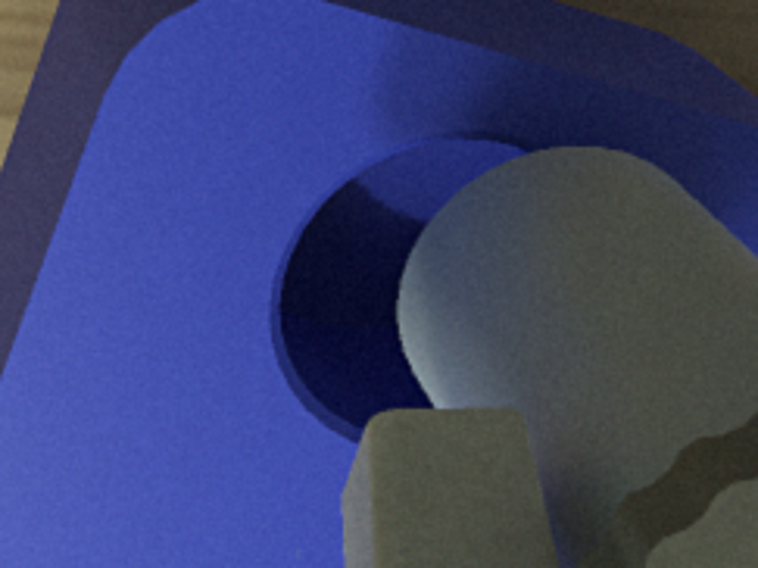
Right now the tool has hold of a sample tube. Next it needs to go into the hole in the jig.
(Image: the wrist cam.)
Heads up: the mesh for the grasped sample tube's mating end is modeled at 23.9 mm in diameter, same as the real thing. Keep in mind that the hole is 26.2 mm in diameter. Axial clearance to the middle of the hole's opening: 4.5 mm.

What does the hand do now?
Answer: Shift the sample tube 6.4 mm left and 2.8 mm down in the image. Then slide it straight in.

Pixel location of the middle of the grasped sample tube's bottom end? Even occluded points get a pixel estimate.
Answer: [550, 289]

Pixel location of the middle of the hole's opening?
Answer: [446, 299]

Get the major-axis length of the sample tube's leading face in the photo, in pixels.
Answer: 292

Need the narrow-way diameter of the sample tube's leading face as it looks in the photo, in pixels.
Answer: 242

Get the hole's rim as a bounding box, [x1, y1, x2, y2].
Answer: [282, 144, 612, 444]

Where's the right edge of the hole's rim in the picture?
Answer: [610, 300]

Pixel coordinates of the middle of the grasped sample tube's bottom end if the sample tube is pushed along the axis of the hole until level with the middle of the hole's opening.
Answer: [532, 267]

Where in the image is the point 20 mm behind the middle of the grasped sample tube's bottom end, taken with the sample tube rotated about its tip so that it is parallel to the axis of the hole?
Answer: [640, 398]

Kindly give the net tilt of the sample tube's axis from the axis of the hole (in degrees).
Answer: 0.1

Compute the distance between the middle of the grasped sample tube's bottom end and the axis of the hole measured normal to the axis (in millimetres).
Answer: 7.0
